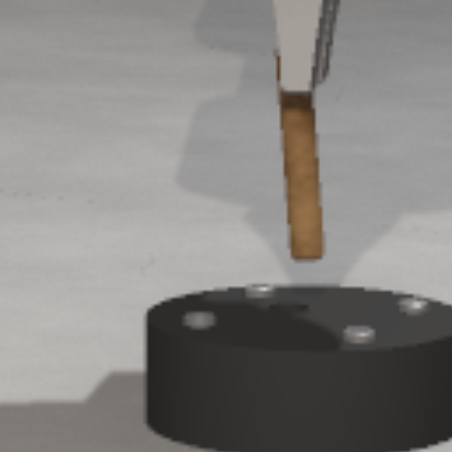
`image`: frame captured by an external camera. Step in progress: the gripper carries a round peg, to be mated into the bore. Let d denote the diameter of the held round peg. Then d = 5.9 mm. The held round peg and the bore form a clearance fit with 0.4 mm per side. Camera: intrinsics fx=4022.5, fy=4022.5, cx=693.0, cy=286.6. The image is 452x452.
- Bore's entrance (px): [288, 306]
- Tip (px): [307, 259]
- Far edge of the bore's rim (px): [288, 302]
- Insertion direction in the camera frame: [-0.04, 0.98, 0.20]
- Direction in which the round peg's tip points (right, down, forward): [0.05, 0.98, 0.20]
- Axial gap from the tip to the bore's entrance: 8.5 mm
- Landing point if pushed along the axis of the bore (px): [307, 307]
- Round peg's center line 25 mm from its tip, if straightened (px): [310, 114]
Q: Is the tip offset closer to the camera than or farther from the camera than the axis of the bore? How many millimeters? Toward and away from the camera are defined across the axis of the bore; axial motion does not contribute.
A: Unclear from this view: somewhere between 4.0 mm closer and 8.0 mm farther. I'd look again from closer, or from another side.
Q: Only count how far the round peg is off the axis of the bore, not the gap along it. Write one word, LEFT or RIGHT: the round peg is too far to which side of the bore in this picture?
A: RIGHT
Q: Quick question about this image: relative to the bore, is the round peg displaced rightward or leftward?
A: It's displaced rightward.
